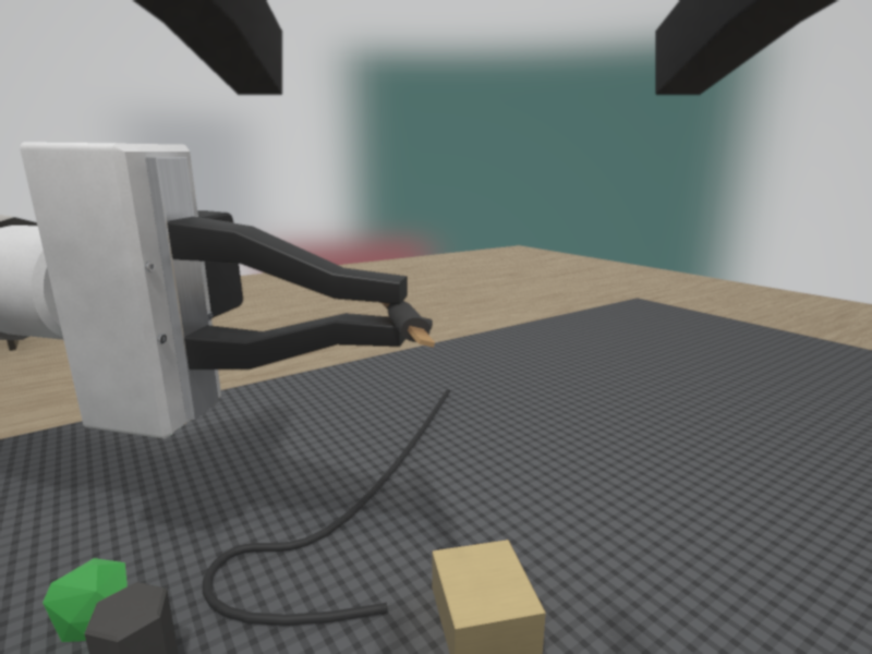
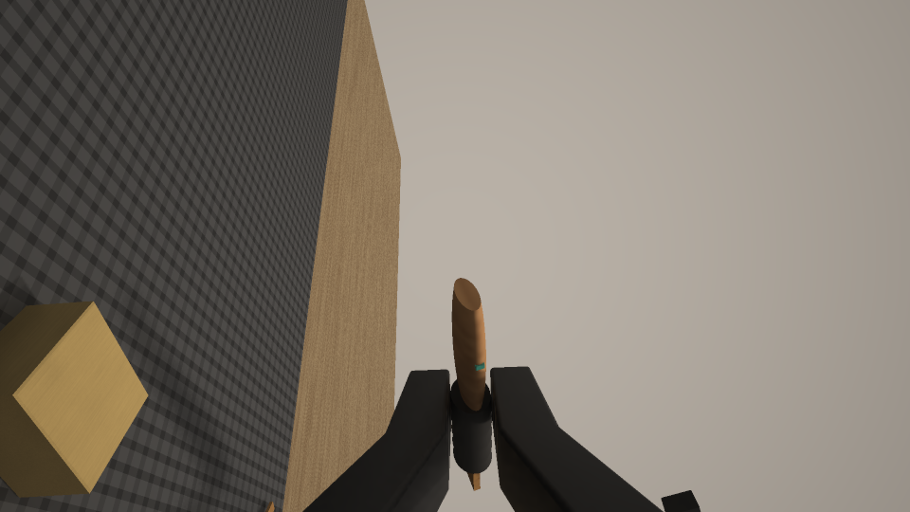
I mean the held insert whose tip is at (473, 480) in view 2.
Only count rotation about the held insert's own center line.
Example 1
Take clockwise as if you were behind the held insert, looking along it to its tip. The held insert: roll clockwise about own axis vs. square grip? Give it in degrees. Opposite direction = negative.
-18
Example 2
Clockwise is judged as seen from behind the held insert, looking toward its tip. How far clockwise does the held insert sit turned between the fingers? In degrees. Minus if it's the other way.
-18
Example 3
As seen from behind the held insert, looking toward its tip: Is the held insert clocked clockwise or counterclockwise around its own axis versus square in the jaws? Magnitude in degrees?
counterclockwise, 18°
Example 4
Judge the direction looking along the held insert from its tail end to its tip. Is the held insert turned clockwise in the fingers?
no
